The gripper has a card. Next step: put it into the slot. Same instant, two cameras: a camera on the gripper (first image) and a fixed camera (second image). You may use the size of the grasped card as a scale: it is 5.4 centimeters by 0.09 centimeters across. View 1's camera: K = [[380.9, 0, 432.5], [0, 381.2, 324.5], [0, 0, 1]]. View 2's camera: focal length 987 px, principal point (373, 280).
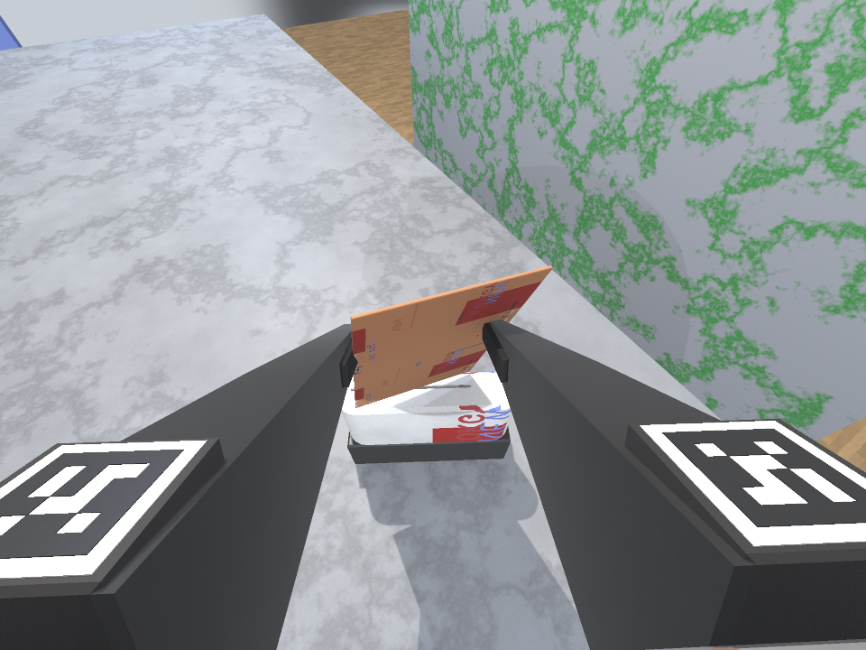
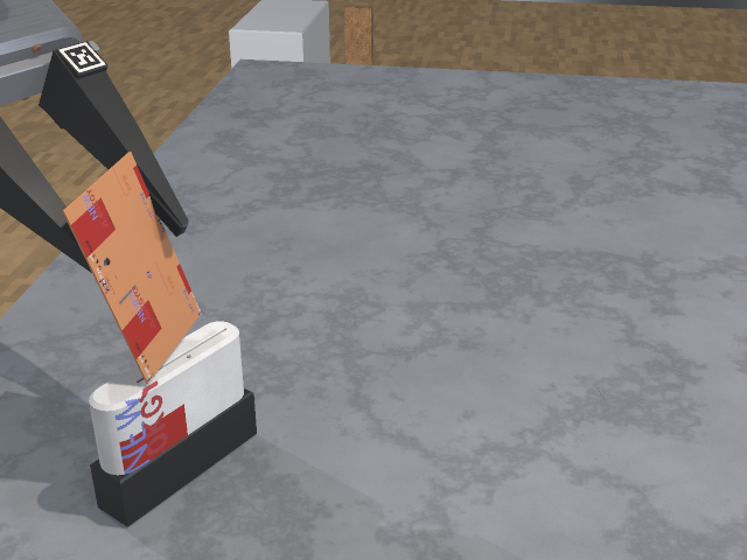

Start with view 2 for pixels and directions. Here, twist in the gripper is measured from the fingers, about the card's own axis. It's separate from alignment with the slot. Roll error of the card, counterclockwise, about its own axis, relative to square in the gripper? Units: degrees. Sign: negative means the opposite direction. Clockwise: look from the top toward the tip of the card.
19
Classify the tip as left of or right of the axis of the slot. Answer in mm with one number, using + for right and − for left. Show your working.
Tip at (175, 347), slot at (183, 353)
Gap along the axis ≈ 3.8 mm
Pushed straight in, it lands at (176, 354)
Its miss has a component of 6.9 px left
Scale that way ≈ 2.24 px/mm
Offset = 6.9 / 2.24 = 3.1 mm
Final answer: -3.1
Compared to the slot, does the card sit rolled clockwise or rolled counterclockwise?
Counterclockwise
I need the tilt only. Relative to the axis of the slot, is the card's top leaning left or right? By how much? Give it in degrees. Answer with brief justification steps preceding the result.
Tip at (175, 347)
50 mm back along its center line: (132, 253)
If it were straight, that would be at (163, 250)
The difference has a component of 31.8 px left
At about 2.38 px/mm, that's 31.8 / 2.38 = 13.4 mm
Its top leans asin(13.4 / 50) = 16° that way, so its tip points right
Final answer: Left, 16°
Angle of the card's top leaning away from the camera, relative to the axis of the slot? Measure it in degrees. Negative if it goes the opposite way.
4
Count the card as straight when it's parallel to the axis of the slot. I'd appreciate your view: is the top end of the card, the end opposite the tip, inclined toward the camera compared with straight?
No
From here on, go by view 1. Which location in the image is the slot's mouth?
(410, 387)
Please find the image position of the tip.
(415, 388)
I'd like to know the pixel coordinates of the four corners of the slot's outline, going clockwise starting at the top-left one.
(353, 388), (468, 384), (468, 387), (352, 390)
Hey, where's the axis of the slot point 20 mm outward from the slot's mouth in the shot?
(408, 363)
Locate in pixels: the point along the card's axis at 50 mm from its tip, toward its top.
(434, 345)
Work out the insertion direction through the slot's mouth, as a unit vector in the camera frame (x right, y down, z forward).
[0.00, 0.62, 0.78]
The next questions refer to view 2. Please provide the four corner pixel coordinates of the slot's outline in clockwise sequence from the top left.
(137, 380), (223, 328), (225, 329), (139, 381)
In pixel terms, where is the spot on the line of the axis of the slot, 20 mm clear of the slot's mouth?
(178, 316)
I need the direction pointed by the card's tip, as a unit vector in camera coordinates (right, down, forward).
[0.28, 0.84, 0.47]
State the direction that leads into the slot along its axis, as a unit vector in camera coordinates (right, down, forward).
[0.00, 0.87, 0.50]
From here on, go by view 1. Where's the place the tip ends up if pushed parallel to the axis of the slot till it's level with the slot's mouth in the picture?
(415, 392)
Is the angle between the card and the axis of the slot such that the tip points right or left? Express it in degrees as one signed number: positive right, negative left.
-8
